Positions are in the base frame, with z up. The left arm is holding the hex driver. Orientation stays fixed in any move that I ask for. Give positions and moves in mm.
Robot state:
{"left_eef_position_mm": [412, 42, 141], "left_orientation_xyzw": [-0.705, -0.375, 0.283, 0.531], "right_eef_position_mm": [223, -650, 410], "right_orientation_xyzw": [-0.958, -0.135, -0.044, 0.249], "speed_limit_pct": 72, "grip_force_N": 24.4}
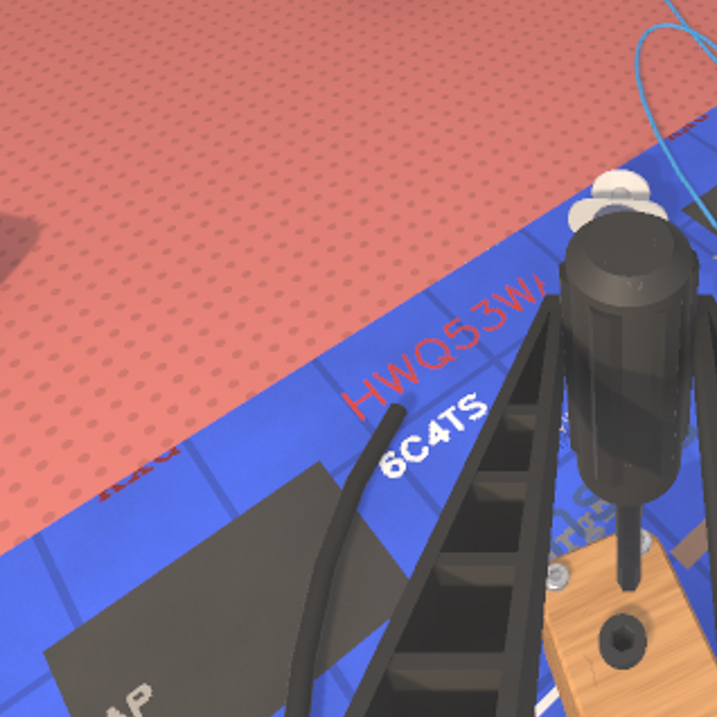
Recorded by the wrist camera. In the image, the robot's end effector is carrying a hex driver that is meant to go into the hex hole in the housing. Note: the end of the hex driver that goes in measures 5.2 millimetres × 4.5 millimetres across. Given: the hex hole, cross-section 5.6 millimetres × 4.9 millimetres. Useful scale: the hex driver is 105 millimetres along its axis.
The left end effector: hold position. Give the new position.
[412, 42, 141]
